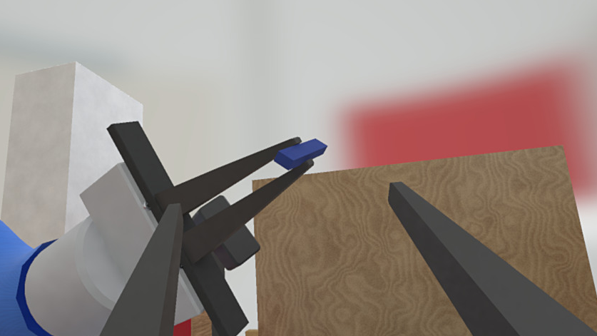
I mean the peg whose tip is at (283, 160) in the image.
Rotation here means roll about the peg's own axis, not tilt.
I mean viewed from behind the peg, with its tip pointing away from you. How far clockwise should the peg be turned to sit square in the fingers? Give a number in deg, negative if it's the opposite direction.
-30
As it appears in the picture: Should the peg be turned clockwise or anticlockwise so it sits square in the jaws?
clockwise
